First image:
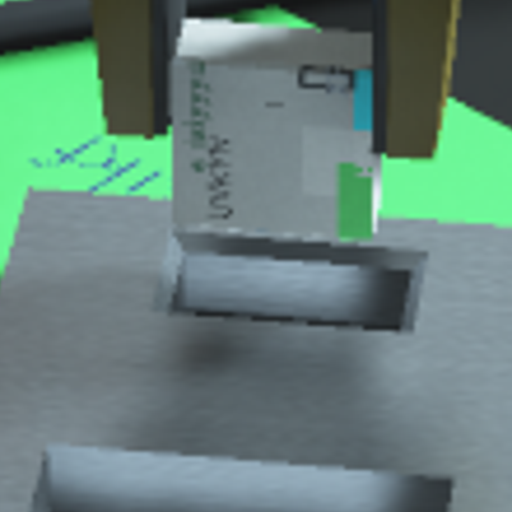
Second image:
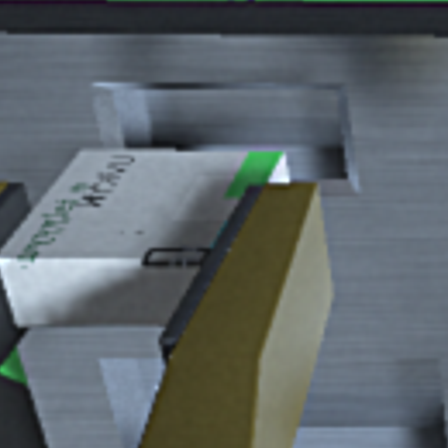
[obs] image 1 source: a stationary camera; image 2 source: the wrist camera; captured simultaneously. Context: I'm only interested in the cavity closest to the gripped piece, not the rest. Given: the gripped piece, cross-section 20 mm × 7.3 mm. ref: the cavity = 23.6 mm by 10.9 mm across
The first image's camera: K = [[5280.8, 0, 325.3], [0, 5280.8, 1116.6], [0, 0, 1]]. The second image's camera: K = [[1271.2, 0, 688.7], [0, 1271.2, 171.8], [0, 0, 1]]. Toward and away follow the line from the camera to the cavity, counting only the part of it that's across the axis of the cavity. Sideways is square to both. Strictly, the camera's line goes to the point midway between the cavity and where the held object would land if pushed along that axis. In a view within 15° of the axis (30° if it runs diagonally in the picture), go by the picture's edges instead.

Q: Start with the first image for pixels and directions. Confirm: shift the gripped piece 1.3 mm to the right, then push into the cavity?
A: Yes. It's already straight, so go ahead.
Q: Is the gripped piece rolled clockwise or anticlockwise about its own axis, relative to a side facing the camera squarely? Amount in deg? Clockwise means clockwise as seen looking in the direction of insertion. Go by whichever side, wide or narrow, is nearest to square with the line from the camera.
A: 8 degrees clockwise
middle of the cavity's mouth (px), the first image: (290,281)
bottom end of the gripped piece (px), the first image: (277,214)
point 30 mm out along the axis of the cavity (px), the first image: (290,30)
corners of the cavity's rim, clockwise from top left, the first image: (183,240), (412,258), (399,323), (167,303)
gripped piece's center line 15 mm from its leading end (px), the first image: (277,88)
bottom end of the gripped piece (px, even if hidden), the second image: (191,179)
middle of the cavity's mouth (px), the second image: (228,141)
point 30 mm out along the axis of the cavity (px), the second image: (126,308)
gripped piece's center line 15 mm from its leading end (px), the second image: (138,263)
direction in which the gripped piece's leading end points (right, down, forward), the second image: [-0.02, -0.50, 0.86]
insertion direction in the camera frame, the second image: [-0.02, -0.50, 0.86]
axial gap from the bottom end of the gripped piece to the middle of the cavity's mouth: 8.1 mm
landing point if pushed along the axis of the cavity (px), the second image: (215,141)
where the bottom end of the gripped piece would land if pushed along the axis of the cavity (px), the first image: (277,280)
